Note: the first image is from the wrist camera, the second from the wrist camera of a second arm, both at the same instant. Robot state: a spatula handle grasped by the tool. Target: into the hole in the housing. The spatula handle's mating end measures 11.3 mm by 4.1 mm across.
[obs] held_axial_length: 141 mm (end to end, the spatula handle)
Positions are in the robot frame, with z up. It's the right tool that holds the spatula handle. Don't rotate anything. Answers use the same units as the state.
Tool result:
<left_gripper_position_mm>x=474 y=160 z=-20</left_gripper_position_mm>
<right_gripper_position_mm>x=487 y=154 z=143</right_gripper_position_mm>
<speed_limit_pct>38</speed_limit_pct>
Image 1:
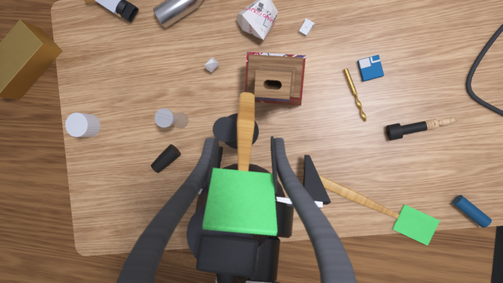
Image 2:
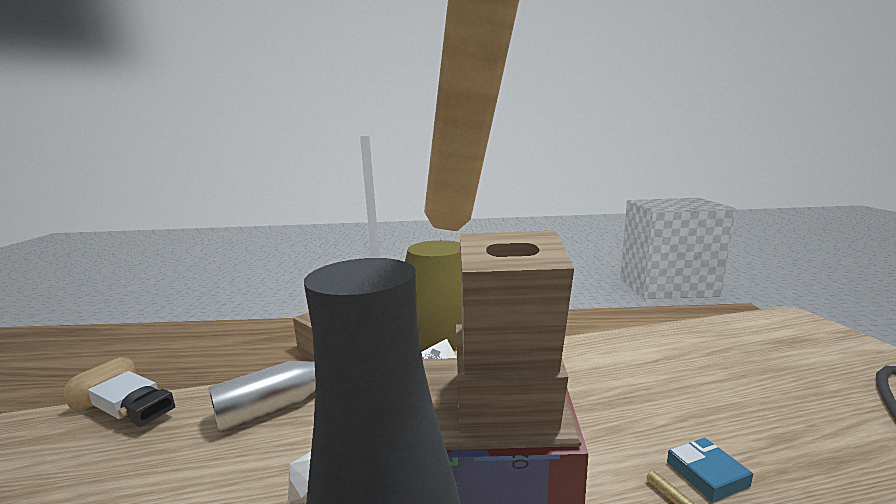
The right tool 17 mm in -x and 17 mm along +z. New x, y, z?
x=470 y=154 z=160
